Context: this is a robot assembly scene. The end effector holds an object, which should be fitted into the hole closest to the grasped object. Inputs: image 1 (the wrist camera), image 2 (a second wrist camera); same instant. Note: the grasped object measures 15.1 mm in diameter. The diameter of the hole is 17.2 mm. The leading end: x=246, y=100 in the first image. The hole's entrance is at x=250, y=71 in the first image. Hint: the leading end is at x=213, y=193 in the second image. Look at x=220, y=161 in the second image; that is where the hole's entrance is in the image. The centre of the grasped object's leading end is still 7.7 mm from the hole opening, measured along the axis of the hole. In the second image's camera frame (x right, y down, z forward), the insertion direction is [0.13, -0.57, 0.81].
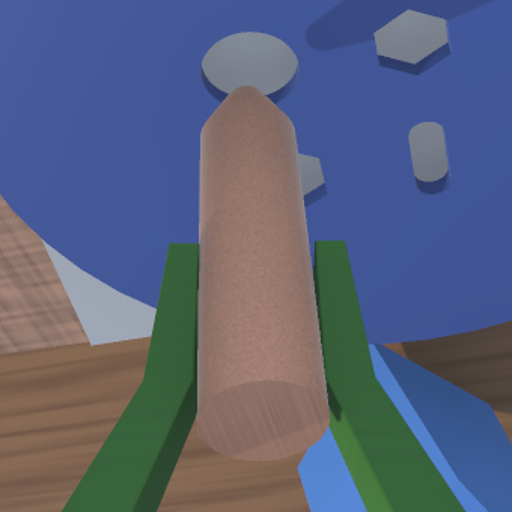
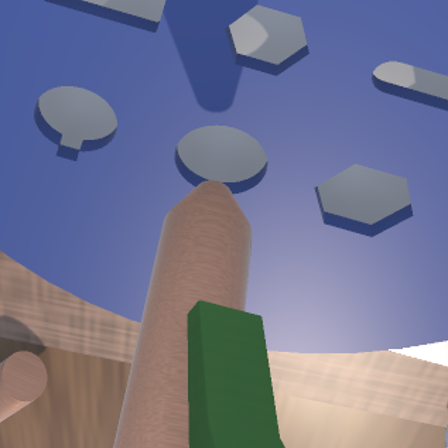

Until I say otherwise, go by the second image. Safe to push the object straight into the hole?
Yes. It's lined up and straight, so guide it straight in.
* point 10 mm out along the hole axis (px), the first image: x=250, y=110
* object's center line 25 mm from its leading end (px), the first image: x=252, y=216
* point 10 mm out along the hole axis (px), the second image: x=214, y=200
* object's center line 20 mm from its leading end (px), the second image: x=199, y=283
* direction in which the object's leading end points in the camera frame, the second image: [0.13, -0.54, 0.83]
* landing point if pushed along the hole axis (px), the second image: x=218, y=163
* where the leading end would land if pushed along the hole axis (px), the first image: x=245, y=71
